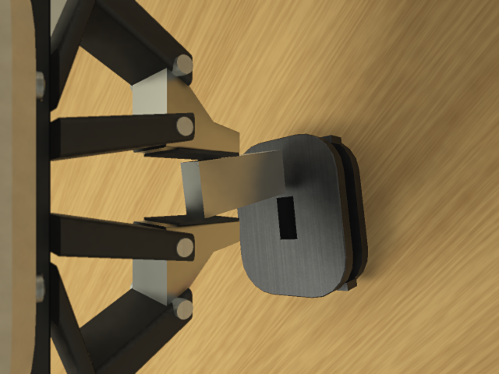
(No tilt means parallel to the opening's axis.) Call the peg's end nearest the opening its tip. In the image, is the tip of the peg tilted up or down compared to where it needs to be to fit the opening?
up

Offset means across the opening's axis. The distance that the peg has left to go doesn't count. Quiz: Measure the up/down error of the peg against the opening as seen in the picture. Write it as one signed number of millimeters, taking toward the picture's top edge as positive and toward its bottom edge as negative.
+18 mm

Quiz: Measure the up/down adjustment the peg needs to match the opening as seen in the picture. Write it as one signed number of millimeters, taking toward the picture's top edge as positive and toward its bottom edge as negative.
-18 mm

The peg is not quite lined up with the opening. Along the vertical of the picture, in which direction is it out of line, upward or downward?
Upward

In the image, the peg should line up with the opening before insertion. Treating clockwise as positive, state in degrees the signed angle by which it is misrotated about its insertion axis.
+7°

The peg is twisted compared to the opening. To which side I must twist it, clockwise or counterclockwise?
Counterclockwise

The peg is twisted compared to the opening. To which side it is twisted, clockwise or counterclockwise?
Clockwise
